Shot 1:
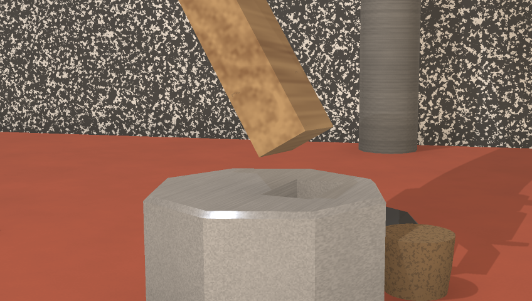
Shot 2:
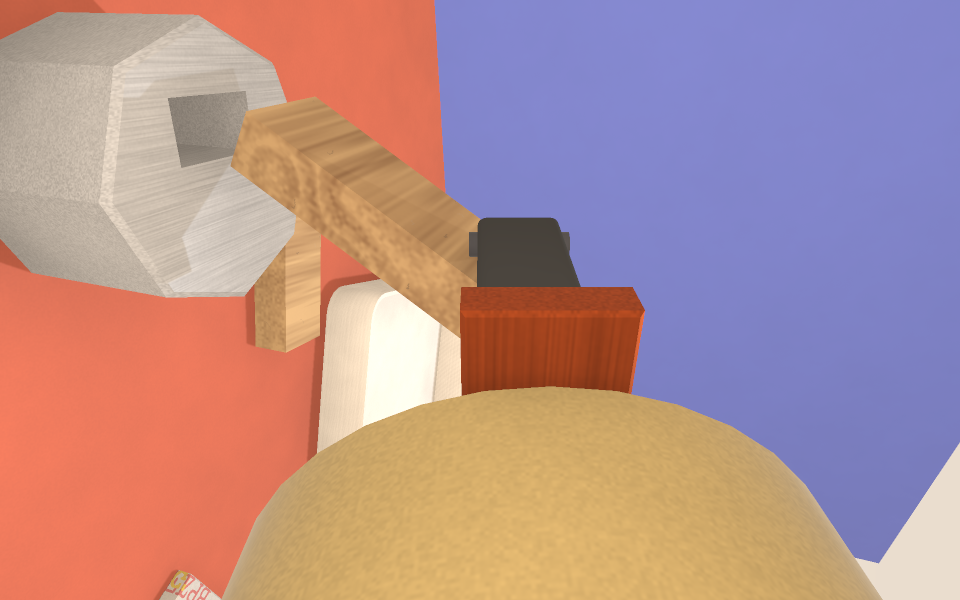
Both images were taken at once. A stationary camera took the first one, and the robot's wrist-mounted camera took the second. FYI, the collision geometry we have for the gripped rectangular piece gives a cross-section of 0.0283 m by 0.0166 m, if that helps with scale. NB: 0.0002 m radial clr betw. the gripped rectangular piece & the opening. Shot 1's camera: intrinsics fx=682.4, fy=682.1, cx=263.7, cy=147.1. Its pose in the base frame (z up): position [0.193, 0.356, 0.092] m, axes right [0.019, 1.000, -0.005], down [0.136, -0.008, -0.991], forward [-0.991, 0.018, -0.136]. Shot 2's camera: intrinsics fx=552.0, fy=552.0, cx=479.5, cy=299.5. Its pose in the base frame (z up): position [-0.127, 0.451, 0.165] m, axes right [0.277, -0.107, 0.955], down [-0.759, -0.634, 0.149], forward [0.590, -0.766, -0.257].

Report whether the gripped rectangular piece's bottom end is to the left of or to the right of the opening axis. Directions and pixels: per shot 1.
Left
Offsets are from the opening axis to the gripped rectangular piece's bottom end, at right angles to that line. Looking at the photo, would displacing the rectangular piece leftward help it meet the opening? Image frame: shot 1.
No
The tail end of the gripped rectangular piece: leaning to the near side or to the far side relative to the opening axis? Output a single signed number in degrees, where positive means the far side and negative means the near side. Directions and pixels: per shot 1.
14
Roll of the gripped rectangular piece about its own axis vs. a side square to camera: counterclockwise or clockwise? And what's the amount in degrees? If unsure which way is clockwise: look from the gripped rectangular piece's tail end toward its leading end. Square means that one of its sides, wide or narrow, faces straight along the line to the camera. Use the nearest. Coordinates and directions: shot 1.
19° clockwise
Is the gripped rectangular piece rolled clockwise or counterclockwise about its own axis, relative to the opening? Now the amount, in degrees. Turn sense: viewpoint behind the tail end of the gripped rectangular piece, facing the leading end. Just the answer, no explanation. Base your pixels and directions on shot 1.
4° counterclockwise
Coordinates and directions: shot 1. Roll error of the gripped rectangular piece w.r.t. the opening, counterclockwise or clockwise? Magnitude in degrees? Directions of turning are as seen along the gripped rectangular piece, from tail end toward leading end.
4° counterclockwise
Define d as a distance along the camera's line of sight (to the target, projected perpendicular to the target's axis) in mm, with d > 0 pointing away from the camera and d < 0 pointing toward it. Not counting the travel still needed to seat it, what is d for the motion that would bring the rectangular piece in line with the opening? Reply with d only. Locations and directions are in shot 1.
4
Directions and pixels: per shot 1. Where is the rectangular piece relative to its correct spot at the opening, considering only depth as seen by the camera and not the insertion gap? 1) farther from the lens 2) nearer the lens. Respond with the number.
2
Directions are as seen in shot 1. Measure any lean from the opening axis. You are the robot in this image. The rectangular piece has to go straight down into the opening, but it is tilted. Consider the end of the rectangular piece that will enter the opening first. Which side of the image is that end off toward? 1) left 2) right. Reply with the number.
2
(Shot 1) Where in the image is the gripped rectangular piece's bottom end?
(298, 141)
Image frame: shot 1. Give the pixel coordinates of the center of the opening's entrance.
(303, 188)
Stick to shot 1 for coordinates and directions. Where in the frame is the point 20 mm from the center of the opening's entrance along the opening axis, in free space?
(304, 126)
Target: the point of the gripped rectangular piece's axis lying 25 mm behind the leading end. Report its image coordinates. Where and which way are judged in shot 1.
(261, 71)
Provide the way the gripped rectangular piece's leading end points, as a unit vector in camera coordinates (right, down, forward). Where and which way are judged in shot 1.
[0.46, 0.88, -0.12]
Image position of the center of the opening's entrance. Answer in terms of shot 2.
(215, 127)
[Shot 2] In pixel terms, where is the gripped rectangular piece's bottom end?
(274, 129)
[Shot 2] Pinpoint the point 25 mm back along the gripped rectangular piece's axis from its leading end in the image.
(347, 183)
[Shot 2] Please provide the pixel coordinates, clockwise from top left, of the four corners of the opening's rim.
(167, 98), (245, 90), (254, 150), (181, 167)
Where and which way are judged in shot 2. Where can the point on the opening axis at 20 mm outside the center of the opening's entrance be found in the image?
(278, 132)
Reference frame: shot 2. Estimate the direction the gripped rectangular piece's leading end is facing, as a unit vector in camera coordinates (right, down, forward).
[-0.80, -0.60, 0.03]
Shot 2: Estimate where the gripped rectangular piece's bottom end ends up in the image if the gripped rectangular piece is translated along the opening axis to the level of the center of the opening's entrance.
(226, 125)
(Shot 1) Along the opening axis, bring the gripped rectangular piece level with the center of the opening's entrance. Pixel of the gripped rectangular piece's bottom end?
(298, 190)
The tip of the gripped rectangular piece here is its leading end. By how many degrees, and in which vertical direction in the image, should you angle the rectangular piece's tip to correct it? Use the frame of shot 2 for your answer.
30° down
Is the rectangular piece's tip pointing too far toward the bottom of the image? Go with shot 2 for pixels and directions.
No
